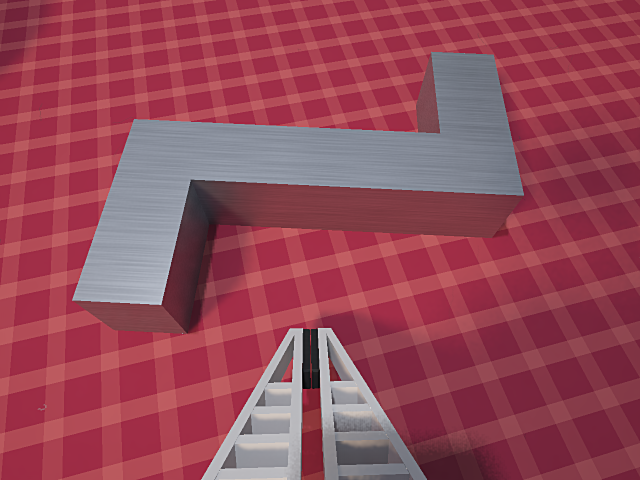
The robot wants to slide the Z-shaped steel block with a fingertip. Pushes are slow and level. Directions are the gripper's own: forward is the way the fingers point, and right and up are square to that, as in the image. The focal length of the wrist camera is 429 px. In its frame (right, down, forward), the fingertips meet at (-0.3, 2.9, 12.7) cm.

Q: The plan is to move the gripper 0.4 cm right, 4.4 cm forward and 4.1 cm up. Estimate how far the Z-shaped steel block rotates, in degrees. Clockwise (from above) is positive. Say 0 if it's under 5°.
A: 0

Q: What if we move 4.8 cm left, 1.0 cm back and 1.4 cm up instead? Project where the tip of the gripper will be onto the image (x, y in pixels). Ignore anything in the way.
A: (123, 315)

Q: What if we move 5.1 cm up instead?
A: (307, 164)

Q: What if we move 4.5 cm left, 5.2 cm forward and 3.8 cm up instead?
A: (188, 179)
